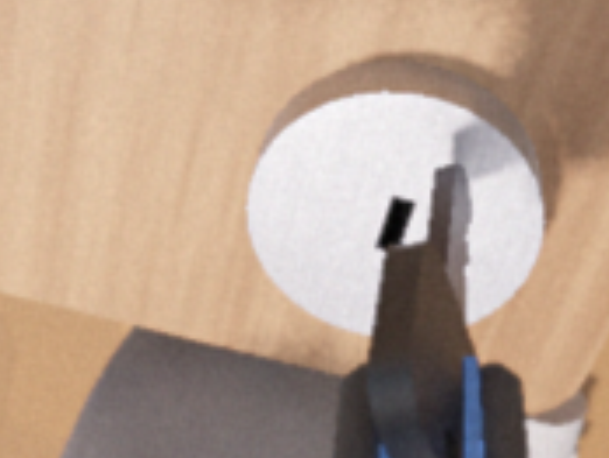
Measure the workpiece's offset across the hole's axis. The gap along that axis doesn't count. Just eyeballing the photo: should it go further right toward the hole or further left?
It should go further left.
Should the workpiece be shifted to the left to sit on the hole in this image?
Yes
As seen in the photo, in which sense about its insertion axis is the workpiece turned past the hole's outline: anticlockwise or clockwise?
anticlockwise
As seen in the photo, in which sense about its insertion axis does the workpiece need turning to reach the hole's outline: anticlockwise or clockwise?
clockwise
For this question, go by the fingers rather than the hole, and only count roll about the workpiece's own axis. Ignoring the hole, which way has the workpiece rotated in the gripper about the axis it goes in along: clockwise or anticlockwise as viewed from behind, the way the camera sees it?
anticlockwise
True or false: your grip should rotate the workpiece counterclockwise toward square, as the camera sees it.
False
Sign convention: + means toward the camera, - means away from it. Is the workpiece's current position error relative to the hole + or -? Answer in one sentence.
The error is +.
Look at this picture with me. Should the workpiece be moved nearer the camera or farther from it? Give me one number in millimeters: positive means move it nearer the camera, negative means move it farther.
-8.0 mm
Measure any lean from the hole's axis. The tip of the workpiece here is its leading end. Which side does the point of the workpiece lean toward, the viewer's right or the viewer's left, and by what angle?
The viewer's right, 2°
